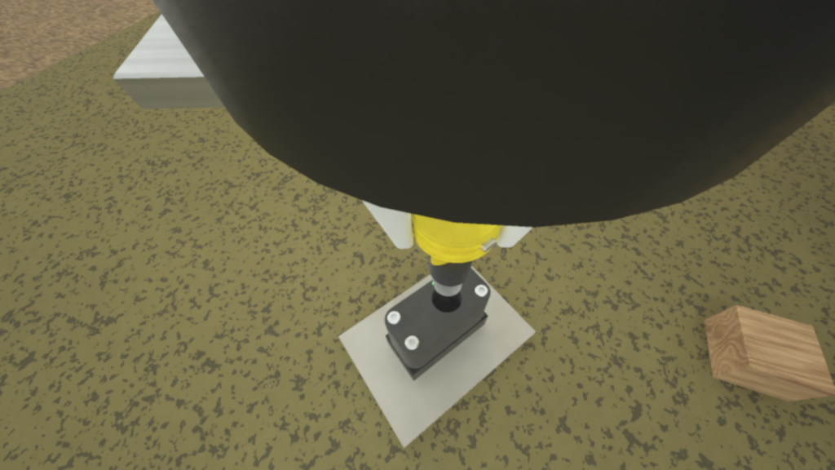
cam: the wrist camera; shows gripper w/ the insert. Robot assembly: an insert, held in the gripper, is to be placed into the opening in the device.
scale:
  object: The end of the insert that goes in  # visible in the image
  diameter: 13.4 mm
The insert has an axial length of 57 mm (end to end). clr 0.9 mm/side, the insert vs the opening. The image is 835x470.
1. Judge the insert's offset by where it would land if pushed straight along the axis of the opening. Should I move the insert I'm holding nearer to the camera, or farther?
I should move it nearer.
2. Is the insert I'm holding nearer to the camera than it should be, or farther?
It's farther than it should be.
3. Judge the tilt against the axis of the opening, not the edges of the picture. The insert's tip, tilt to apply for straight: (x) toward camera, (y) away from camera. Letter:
x
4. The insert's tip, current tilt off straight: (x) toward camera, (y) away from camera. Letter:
y
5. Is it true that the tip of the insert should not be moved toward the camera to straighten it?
No
